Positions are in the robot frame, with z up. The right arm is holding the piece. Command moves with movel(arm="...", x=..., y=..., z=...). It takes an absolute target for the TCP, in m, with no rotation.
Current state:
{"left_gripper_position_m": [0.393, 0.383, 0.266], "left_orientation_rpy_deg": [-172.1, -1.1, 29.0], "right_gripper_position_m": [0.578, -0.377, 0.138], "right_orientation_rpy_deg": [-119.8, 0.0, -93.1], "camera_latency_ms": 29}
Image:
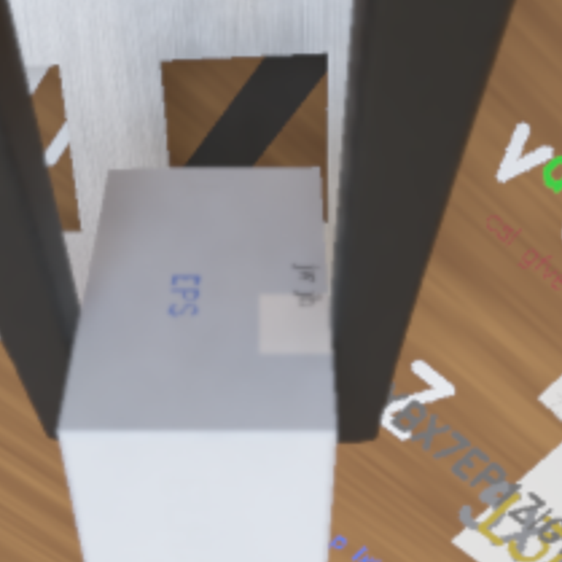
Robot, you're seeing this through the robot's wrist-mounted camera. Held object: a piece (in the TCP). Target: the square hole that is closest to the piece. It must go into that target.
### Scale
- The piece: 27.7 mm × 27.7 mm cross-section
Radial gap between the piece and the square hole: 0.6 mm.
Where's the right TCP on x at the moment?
0.578 m

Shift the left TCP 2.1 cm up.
movel(arm="left", x=0.393, y=0.383, z=0.287)
